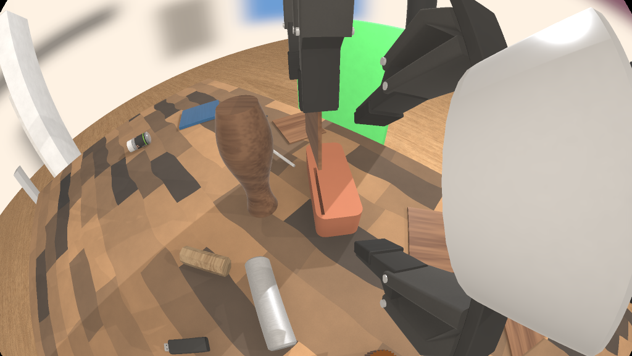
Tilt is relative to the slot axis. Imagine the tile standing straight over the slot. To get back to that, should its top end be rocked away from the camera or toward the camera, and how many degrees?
Toward the camera, 4 degrees.
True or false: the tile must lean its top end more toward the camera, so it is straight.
True
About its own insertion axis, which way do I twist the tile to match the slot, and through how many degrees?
Clockwise, through 4 degrees.
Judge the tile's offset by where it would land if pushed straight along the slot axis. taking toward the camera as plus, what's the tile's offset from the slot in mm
-8.3 mm
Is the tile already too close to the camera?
No
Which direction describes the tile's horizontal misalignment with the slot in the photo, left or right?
Left
